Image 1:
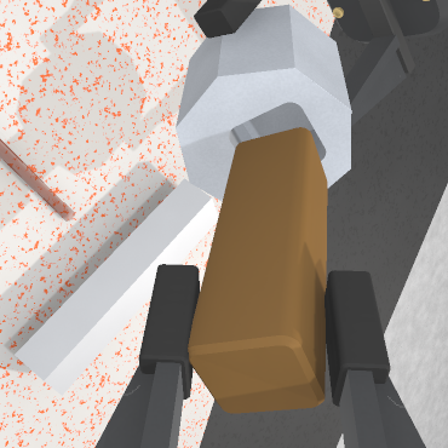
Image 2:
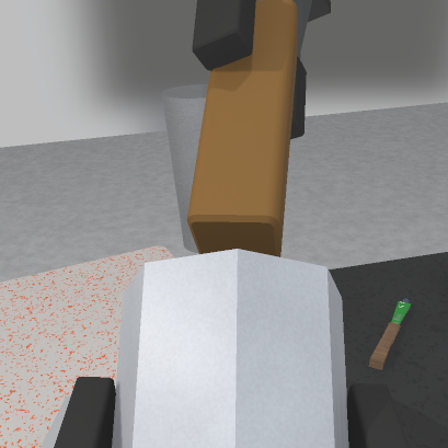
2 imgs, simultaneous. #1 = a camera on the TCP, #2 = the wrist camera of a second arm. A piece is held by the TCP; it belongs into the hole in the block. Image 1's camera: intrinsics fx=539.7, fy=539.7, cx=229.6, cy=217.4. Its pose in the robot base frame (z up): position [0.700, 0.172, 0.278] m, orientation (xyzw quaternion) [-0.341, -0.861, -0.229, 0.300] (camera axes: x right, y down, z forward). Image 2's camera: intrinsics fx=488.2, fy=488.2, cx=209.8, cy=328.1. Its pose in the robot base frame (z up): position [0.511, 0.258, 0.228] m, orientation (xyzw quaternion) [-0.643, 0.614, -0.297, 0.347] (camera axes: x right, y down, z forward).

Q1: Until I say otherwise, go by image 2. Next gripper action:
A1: Swing the piece's back end 5° left and 4° to the near side, pivoting on its tip. Twist it 9° counterclockwise, as seen from its back end. Shift the piece 1.1 mm left and 1.6 mm to the far side. Then push it straight in.
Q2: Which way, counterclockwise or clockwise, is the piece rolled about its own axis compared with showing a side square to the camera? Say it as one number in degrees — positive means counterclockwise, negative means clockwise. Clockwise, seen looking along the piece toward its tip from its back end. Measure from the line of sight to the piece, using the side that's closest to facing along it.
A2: -10
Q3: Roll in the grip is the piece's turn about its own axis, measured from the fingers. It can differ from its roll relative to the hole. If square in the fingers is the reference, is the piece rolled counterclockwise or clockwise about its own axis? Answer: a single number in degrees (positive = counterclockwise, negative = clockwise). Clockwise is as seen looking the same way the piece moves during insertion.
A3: 22
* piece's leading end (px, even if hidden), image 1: (282, 164)
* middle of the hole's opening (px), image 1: (277, 145)
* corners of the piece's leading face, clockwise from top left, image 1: (237, 144), (305, 127), (324, 184), (260, 197)
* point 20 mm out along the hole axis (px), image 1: (279, 186)
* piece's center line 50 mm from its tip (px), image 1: (266, 294)
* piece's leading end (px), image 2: (235, 243)
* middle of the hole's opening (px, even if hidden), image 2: (230, 289)
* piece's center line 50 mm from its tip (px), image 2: (253, 90)
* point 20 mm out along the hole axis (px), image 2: (231, 218)
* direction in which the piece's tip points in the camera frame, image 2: [-0.12, 0.94, -0.33]
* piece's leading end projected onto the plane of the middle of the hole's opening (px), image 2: (234, 287)
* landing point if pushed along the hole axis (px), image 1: (280, 140)
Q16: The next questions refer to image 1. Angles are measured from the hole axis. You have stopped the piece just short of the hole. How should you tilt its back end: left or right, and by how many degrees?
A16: Right, 5°
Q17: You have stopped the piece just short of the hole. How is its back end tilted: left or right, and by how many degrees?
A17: Left, 5°
